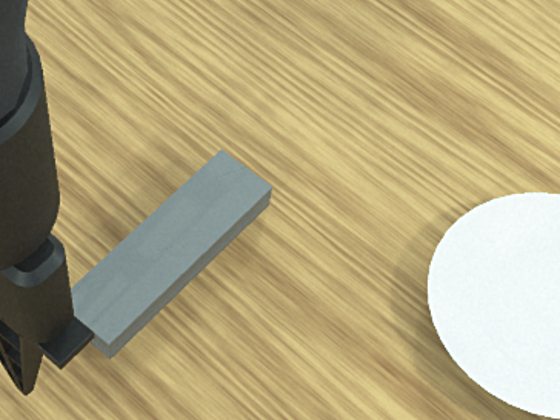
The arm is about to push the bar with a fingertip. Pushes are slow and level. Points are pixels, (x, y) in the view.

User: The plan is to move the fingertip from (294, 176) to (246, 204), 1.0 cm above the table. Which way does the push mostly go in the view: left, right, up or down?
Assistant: left

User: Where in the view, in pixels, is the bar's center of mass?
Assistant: (167, 251)

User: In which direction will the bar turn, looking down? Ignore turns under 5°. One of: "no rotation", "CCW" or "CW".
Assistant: no rotation
